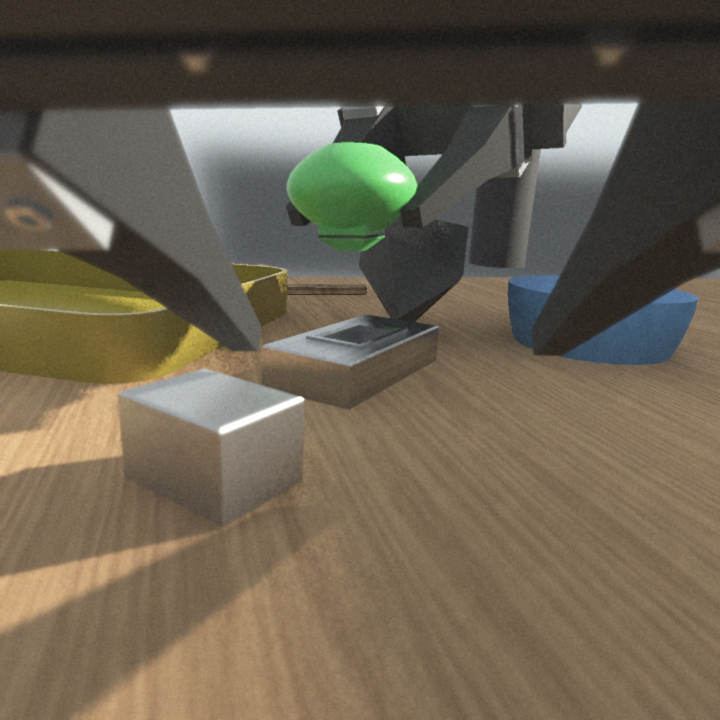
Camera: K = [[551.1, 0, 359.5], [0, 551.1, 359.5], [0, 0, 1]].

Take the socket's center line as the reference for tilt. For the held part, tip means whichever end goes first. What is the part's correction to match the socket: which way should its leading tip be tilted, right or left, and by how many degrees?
Left, 2 degrees

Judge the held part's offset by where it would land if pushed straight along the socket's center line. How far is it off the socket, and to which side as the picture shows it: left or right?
3.3 mm to the left

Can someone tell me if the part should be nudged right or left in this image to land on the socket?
It should be nudged right.

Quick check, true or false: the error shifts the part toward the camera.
True

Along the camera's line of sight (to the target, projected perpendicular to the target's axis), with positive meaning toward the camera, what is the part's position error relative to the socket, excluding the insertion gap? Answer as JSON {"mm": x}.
{"mm": 5.7}

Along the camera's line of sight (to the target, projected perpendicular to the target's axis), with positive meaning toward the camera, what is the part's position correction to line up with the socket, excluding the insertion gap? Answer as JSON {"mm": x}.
{"mm": -5.7}

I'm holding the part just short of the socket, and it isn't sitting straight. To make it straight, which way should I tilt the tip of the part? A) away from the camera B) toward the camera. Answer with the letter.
A
